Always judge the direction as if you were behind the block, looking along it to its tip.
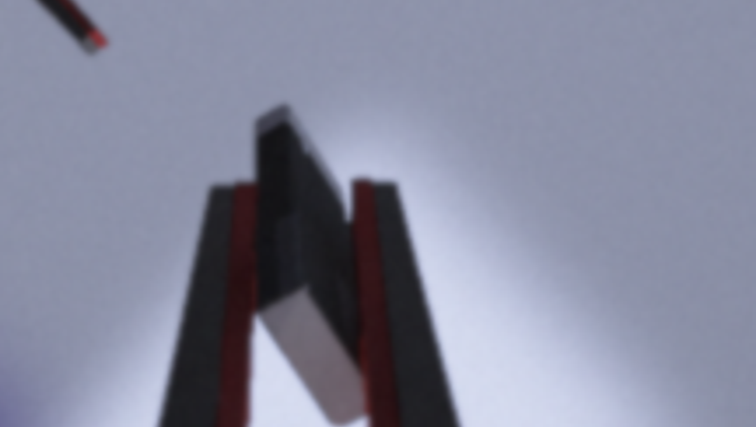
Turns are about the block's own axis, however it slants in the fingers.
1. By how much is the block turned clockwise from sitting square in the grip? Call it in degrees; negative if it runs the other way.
-29
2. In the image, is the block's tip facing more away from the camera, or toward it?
away
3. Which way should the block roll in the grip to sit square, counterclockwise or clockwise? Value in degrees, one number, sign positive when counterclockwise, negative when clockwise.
-29
